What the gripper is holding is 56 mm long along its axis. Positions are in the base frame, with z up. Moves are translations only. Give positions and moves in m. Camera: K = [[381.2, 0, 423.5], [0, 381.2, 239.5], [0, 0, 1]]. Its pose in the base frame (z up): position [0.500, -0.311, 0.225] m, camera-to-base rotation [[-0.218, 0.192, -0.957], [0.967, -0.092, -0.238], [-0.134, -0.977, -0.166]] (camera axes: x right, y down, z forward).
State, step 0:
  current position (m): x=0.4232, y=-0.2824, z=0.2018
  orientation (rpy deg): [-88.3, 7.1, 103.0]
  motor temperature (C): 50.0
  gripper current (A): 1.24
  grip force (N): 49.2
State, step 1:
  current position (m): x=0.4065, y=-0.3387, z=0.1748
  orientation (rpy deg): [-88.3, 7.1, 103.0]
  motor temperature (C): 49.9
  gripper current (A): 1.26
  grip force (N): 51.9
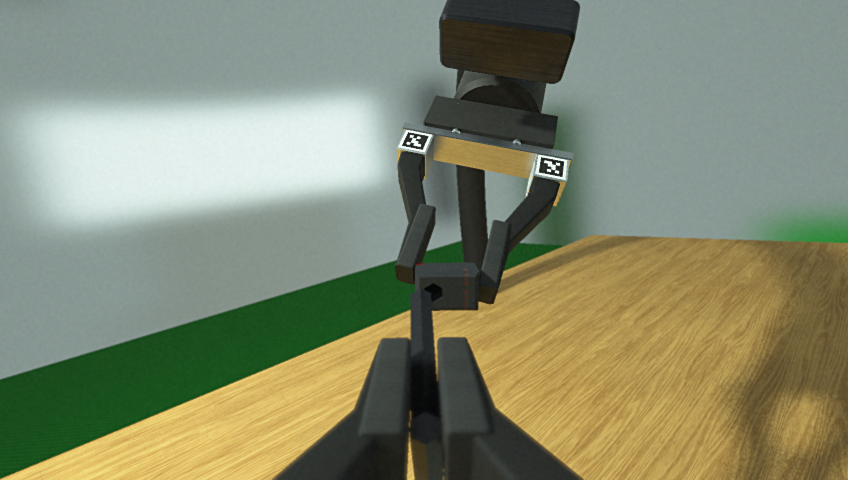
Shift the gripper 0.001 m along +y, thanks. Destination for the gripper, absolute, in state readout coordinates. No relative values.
x=0.4065, y=-0.3377, z=0.1748
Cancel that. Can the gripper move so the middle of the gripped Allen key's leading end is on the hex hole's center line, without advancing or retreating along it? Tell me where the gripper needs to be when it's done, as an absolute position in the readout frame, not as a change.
x=0.4054, y=-0.3348, z=0.1676
